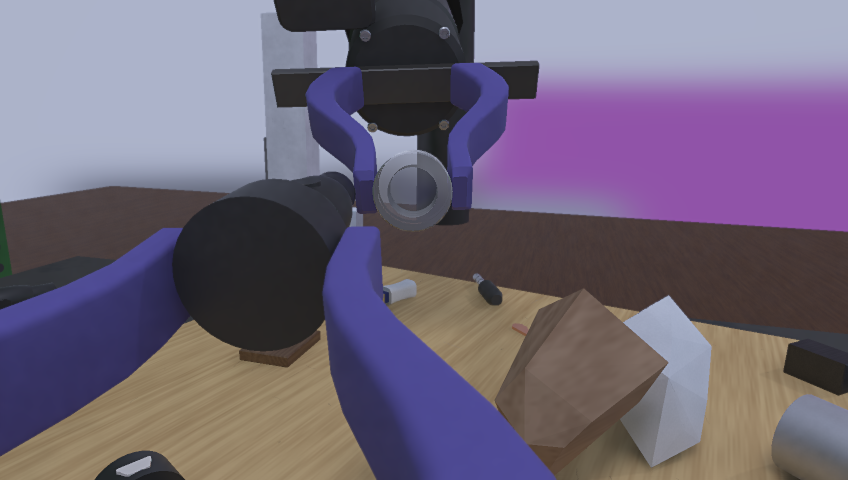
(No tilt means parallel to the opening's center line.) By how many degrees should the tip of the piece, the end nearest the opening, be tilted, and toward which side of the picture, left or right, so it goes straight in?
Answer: 2.4° to the left
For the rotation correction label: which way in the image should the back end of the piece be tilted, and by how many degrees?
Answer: Right, 2.4°
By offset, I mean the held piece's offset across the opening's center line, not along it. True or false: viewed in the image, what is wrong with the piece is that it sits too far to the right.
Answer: False
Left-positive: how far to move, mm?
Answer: -22.4 mm
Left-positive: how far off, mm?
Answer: 22.4 mm
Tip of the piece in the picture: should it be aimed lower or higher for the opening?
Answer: lower
